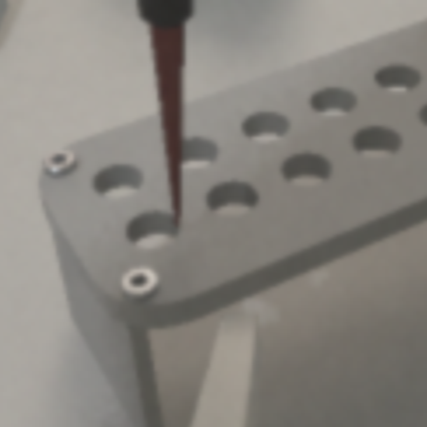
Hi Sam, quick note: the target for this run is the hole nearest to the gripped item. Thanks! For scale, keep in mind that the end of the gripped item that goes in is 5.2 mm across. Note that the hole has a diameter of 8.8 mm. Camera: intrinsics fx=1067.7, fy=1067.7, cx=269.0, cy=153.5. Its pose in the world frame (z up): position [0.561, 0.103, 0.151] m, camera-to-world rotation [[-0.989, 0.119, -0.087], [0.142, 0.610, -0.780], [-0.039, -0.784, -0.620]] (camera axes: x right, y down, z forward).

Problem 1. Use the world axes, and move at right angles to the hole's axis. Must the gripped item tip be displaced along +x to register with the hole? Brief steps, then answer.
Move right ≈ -3.9 mm, along [-1.00, -0.02, 0.00]
Move farther from the camera ≈ 2.2 mm, along [0.02, -1.00, 0.00]
x: -3.9 × -1.0 + 2.2 × 0.02 = 3.9 mm
So: Yes
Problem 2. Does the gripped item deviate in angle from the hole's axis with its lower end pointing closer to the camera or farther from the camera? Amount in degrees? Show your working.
Lower end at [177, 224]
30 mm back along its center line: [169, 62]
If it were straight, that would be at [157, 65]
The difference has a component of 1.6 px farther from the camera
At about 3.92 px/mm, that's 1.6 / 3.92 = 0.4 mm
Its rear end leans asin(0.4 / 30) = 1° that way, so its lower end points closer to the camera
So: 1° closer
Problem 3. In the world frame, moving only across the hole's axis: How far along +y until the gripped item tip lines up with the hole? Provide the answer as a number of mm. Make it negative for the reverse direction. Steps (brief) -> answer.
Move right ≈ -3.9 mm, along [-1.00, -0.02, 0.00]
Move farther from the camera ≈ 2.2 mm, along [0.02, -1.00, 0.00]
y: -3.9 × -0.02 + 2.2 × -1.0 = -2.1 mm
So: -2.1
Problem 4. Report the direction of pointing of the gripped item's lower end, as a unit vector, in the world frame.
[0.05, 0.01, -1.00]
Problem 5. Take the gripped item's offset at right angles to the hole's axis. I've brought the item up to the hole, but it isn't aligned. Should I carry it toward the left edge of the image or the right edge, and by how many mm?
The left edge, 3.9 mm
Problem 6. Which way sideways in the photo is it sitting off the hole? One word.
right
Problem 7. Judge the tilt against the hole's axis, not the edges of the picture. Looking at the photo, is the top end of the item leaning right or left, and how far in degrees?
Right, 3°
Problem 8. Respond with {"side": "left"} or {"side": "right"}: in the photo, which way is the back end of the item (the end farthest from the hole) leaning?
{"side": "right"}
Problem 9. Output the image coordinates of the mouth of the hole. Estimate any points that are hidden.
[152, 228]
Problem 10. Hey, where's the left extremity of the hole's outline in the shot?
[125, 232]
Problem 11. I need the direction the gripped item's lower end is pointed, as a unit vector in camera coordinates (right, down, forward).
[-0.01, 0.80, 0.60]
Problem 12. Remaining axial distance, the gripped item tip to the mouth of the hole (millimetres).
2.1 mm
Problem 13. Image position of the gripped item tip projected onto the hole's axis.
[151, 219]
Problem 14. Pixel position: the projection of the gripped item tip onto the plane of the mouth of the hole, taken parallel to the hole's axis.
[178, 234]
